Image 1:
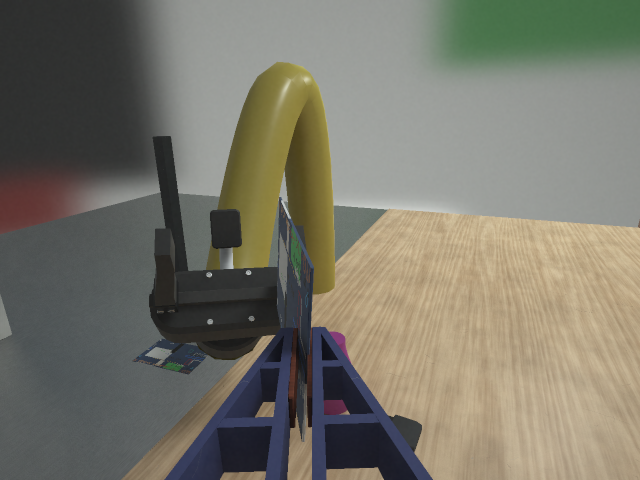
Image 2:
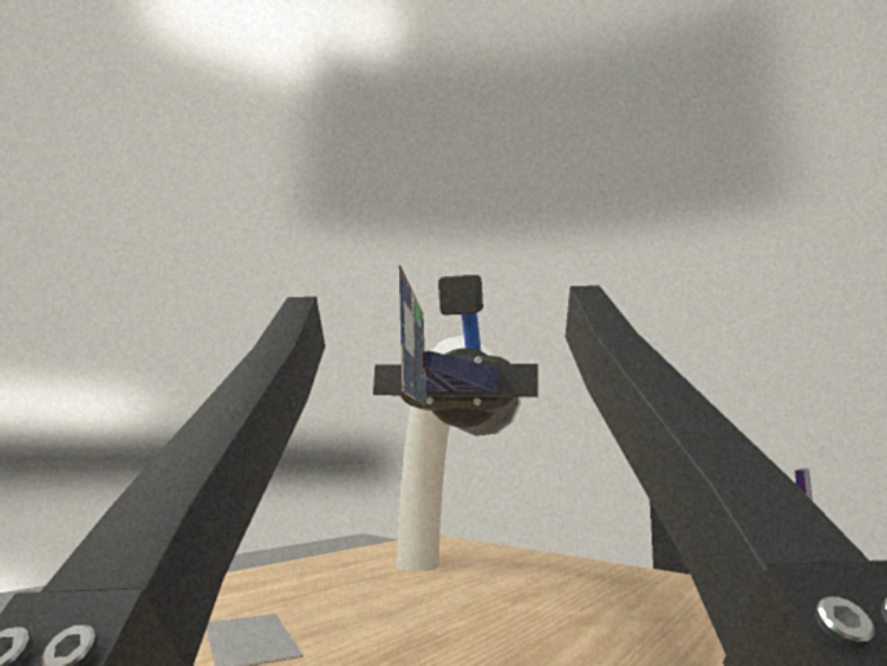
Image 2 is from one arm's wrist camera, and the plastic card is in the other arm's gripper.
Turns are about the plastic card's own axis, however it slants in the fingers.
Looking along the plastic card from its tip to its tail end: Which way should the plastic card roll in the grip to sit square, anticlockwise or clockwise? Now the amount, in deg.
clockwise, 4°
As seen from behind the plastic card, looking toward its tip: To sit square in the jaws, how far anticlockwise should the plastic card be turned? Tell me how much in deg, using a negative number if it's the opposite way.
4
